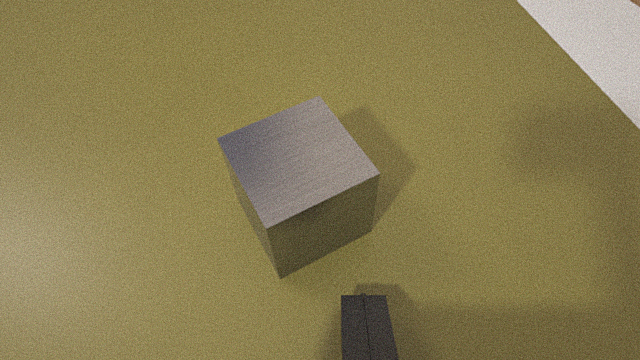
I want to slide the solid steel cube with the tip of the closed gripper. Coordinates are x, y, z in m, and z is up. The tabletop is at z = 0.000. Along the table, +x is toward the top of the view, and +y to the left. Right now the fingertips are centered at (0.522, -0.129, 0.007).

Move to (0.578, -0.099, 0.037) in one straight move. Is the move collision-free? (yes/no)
no

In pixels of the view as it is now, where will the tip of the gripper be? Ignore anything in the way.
(273, 124)

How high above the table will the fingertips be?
0.037 m
